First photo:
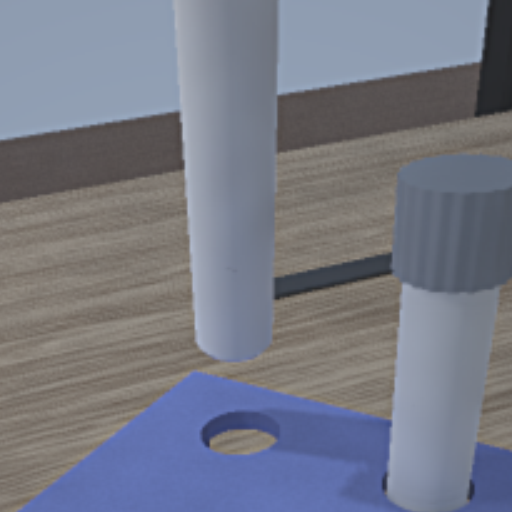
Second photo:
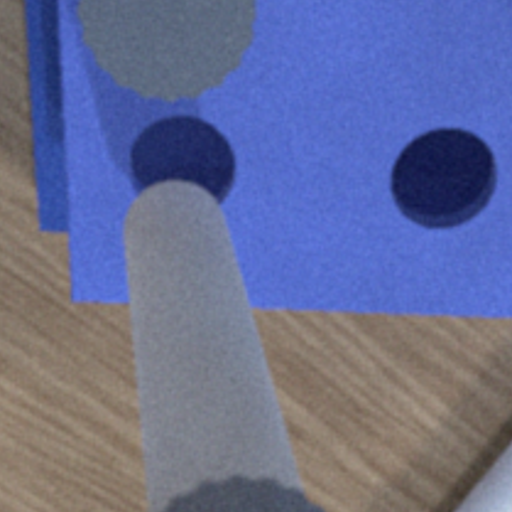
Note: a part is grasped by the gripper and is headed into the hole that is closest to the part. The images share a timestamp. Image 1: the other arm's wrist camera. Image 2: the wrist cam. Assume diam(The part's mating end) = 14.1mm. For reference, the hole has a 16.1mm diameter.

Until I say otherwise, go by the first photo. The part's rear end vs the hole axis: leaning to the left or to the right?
Right
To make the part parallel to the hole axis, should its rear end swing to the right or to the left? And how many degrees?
Left, 2°
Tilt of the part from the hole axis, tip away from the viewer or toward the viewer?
Away
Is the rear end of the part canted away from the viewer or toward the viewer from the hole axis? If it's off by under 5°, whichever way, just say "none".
Toward
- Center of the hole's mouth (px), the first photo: [240, 432]
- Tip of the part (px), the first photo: [234, 341]
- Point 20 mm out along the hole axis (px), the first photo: [234, 340]
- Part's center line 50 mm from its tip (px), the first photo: [227, 35]
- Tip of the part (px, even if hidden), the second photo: [174, 229]
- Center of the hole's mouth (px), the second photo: [182, 168]
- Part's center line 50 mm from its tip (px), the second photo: [205, 394]
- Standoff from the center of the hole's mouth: 1.97 cm
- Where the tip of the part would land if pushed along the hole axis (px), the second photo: [180, 169]
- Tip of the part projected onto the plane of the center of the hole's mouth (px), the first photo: [240, 431]
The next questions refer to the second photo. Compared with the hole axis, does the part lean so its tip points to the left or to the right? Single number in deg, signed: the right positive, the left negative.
-6
